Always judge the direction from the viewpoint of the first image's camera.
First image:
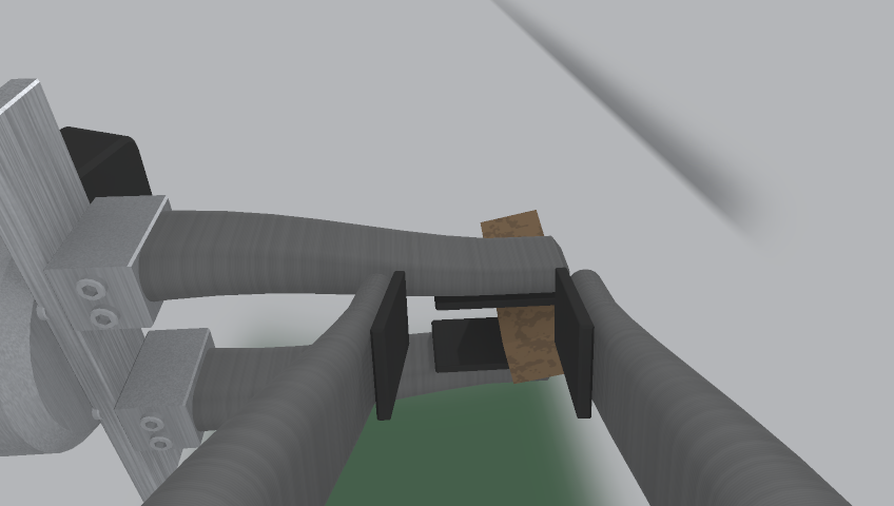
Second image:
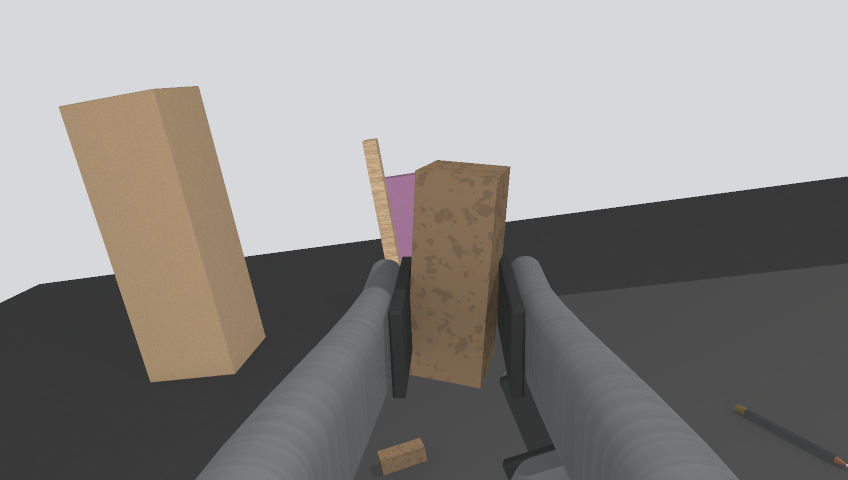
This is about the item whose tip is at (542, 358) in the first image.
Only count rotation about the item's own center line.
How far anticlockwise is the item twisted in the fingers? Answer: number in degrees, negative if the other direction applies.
14
